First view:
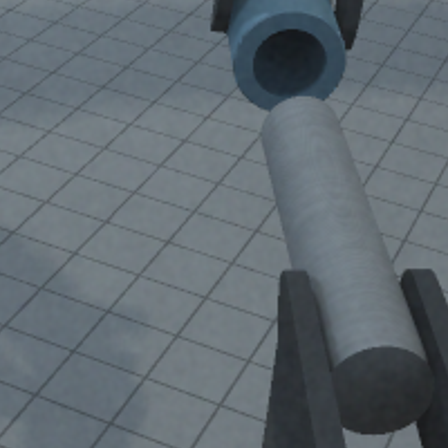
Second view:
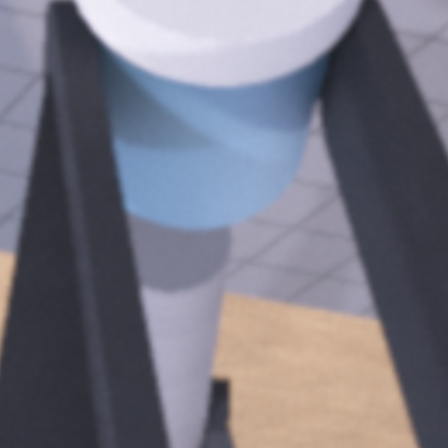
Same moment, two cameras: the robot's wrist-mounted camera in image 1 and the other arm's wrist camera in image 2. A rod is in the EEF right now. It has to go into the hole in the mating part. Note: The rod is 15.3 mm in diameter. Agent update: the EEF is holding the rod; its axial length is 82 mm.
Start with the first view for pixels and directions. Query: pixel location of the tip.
(300, 132)
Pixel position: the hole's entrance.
(289, 63)
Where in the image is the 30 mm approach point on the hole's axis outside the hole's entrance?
(305, 129)
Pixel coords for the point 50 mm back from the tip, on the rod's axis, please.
(341, 268)
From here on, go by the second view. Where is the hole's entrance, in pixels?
(190, 129)
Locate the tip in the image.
(167, 235)
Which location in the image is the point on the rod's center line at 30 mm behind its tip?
(158, 339)
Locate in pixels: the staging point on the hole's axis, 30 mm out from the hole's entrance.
(173, 247)
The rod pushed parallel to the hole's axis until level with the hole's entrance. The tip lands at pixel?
(182, 120)
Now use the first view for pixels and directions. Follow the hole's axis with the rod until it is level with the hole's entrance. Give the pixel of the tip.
(285, 68)
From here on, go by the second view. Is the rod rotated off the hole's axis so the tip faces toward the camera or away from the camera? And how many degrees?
away, 2°
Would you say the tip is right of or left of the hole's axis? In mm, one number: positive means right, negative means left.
-1
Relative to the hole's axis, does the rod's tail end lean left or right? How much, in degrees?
right, 1°
